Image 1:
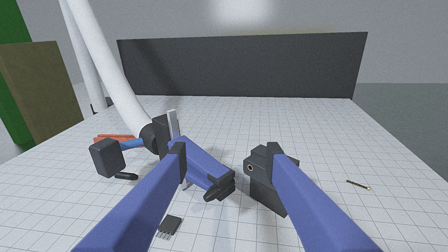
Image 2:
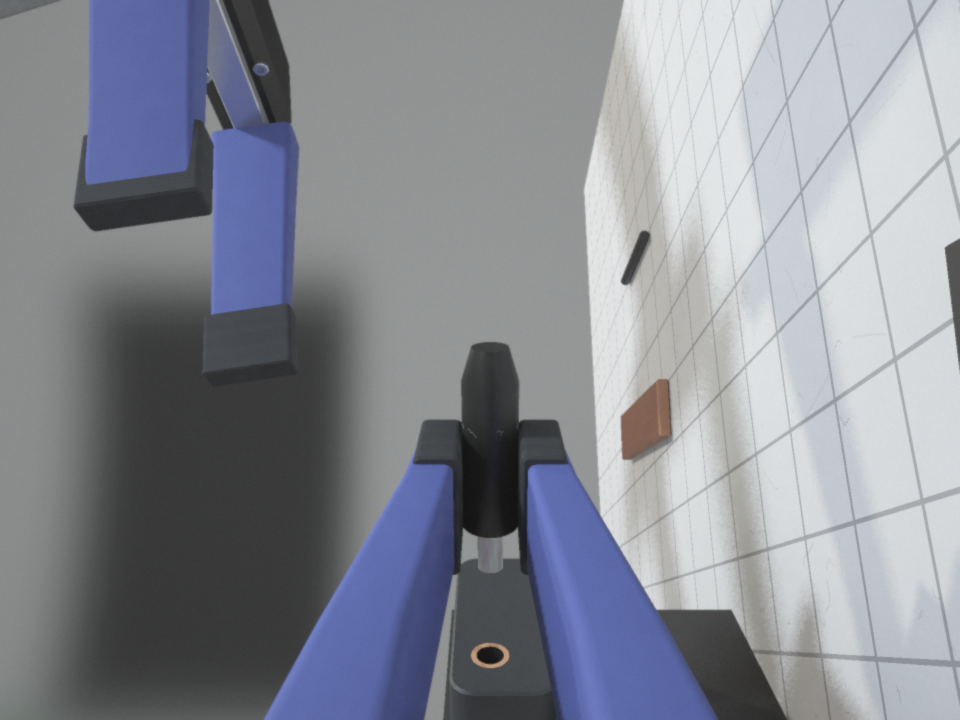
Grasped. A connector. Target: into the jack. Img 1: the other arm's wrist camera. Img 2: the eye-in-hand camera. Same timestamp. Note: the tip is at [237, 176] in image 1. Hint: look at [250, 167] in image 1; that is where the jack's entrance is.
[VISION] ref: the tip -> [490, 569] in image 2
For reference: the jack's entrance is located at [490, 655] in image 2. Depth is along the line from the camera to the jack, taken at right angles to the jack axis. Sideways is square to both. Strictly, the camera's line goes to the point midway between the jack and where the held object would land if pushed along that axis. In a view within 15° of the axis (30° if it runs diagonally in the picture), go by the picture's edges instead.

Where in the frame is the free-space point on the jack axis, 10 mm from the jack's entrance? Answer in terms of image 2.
[490, 617]

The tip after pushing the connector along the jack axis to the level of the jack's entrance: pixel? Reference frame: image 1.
[250, 167]

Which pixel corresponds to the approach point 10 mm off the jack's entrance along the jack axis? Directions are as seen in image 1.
[244, 171]

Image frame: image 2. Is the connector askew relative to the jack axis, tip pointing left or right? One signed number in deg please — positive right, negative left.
0

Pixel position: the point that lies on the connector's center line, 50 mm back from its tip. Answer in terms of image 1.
[205, 198]

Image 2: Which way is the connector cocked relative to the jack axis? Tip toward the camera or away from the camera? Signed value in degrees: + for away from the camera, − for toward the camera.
0

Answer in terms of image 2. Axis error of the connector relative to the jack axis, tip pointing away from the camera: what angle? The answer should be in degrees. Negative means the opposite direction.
0

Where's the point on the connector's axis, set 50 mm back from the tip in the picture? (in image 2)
[490, 348]

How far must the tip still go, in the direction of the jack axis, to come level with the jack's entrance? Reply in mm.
22.3 mm

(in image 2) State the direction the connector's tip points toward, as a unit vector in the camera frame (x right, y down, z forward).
[0.00, 0.96, 0.29]

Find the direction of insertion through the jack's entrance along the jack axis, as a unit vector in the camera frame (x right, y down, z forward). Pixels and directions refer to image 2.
[0.00, 0.96, 0.29]

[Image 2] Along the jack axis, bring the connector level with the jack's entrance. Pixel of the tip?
[490, 656]

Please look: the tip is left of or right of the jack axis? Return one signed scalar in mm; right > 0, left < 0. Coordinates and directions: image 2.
0.1
